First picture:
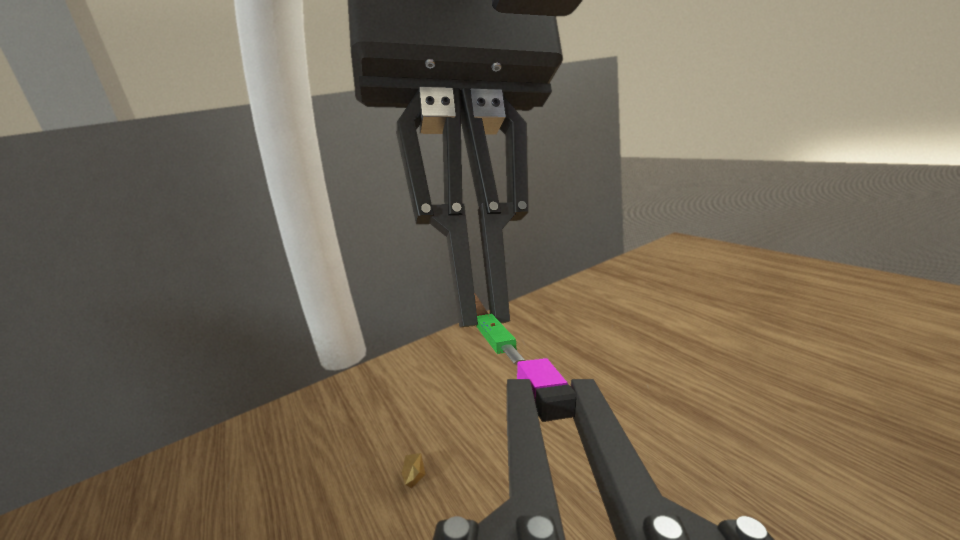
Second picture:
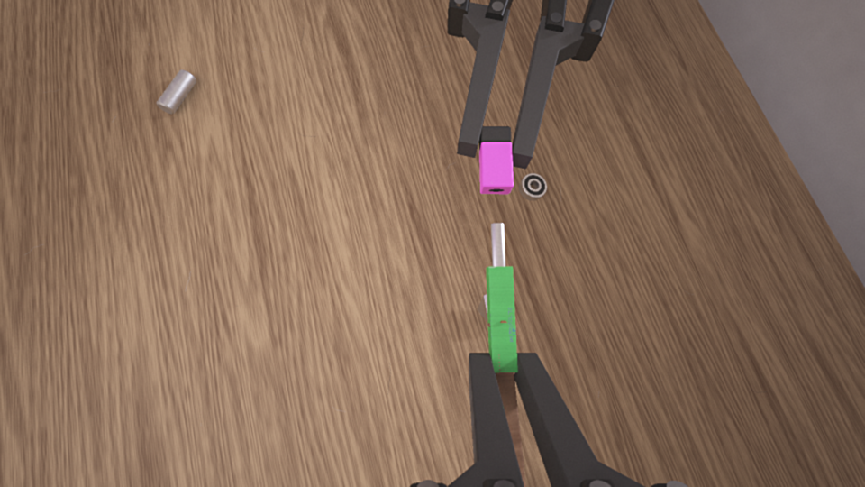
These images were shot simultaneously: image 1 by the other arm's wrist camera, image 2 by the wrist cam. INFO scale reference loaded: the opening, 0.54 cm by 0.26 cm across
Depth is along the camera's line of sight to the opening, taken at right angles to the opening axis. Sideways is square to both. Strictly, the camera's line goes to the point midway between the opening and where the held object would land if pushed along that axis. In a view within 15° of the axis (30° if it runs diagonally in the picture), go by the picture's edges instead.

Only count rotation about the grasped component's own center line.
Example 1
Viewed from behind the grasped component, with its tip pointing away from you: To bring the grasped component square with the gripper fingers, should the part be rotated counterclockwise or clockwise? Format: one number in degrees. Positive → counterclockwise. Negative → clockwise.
4
